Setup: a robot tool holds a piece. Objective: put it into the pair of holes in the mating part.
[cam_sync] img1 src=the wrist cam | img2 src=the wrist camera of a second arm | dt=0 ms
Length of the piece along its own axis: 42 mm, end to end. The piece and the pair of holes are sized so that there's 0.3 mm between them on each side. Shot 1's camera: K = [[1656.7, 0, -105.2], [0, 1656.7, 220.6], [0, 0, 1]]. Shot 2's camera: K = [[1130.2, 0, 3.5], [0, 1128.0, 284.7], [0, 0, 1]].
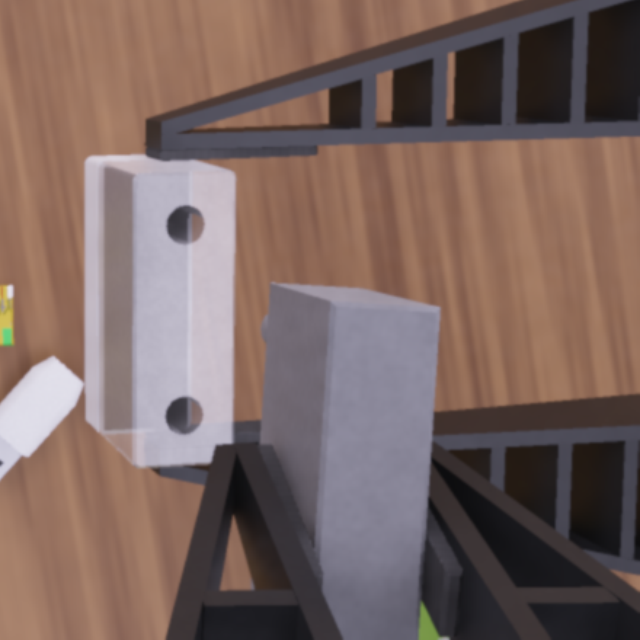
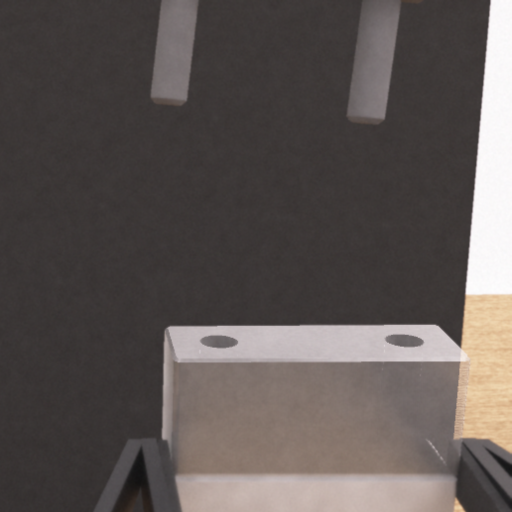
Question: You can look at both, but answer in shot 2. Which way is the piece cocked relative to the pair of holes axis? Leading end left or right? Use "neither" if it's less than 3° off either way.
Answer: left
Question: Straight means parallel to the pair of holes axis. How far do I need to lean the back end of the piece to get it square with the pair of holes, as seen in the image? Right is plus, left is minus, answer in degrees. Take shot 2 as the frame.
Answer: -4.2°
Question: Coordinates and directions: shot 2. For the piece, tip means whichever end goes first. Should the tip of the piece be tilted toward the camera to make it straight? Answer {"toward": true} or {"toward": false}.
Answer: {"toward": false}
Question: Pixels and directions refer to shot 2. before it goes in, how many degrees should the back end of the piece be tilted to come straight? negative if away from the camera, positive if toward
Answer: +11.3°
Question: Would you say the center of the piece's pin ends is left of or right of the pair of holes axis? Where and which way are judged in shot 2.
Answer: left
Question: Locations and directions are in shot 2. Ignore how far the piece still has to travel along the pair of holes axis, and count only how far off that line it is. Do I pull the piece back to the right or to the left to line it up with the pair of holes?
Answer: right
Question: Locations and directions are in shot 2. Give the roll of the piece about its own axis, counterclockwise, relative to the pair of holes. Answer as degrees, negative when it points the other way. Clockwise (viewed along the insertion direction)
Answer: -4.7
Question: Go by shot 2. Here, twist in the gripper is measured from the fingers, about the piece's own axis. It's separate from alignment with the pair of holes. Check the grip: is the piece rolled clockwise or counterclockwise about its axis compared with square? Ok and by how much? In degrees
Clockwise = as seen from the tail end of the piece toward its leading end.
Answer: clockwise, 4.3°
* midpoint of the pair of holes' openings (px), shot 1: (184, 321)
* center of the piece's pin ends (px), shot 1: (273, 441)
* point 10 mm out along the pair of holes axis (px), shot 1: (211, 336)
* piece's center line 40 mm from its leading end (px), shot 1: (366, 515)
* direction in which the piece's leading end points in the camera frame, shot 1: [0.03, -0.02, 1.00]
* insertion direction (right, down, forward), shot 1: [-0.14, -0.13, 0.98]
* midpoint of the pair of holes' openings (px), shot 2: (311, 341)
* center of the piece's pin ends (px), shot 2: (265, 113)
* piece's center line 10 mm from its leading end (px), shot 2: (275, 31)
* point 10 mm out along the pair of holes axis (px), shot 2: (315, 267)
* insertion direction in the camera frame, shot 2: [0.02, 0.96, 0.30]
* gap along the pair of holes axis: 30.0 mm
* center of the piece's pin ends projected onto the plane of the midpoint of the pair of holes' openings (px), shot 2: (254, 341)
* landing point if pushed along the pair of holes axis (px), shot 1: (184, 379)
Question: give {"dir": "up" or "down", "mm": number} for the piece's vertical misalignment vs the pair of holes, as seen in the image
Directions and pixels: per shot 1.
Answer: {"dir": "down", "mm": 7.4}
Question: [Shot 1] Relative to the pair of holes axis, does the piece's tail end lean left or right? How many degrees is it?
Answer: left, 10.2°
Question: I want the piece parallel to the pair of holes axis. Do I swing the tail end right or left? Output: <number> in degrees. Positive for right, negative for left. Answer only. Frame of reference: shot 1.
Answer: +10.2
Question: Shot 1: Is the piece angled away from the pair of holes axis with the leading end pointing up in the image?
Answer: no
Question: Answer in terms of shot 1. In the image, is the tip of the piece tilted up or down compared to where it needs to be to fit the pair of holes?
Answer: down
